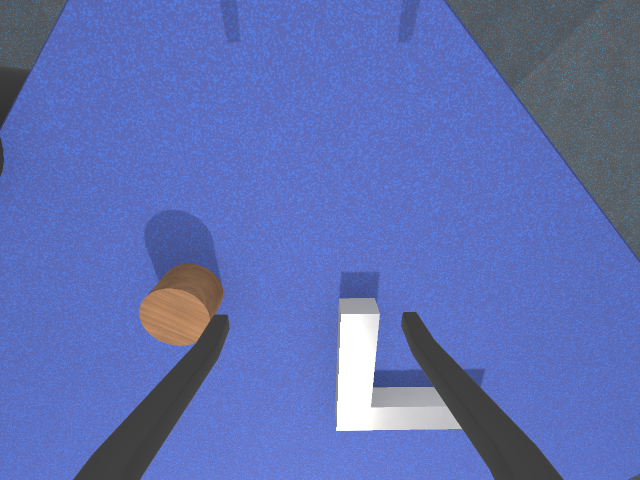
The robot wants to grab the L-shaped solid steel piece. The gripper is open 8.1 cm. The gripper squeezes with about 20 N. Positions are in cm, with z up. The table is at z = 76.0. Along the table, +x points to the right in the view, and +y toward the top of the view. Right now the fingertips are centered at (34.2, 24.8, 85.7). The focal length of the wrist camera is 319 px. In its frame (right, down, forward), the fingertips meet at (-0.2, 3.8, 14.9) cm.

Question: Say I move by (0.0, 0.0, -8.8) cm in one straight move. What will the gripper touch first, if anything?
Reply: Nothing
